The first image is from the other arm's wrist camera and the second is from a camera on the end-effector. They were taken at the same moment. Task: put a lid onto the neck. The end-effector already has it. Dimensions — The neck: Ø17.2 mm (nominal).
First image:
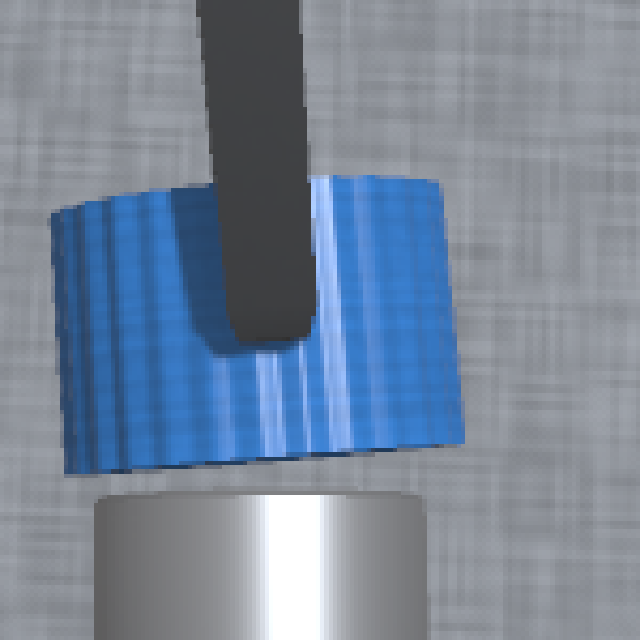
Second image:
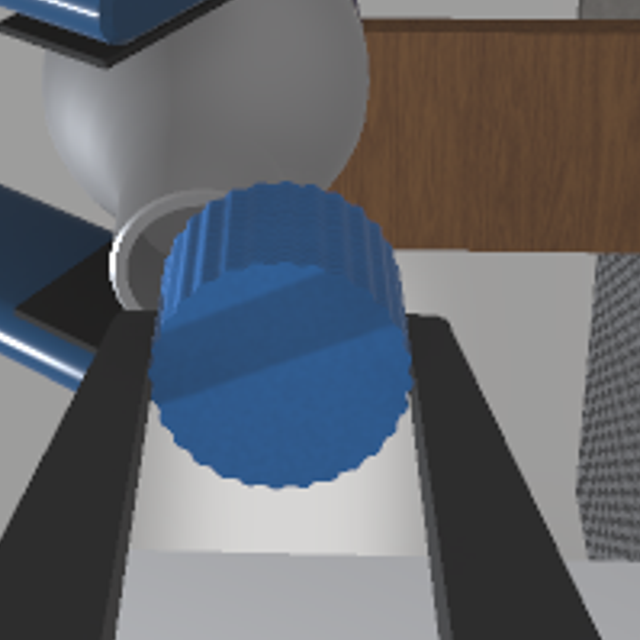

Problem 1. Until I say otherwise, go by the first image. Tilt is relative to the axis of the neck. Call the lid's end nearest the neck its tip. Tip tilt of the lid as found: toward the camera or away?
As found, the tip is tilted 3° away from the camera.
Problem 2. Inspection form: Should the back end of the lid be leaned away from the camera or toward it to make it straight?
The back end should be leaned 3° away from the camera.
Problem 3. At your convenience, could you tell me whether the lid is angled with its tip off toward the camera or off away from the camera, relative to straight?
Away
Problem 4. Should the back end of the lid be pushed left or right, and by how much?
Right, 4°
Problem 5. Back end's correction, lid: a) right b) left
a
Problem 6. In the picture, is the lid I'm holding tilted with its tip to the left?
No
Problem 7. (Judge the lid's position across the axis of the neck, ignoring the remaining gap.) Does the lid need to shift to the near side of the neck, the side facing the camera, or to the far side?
near
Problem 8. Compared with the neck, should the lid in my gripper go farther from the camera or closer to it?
It should go closer to the camera.
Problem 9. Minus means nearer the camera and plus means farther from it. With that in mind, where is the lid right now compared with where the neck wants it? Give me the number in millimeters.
+7 mm
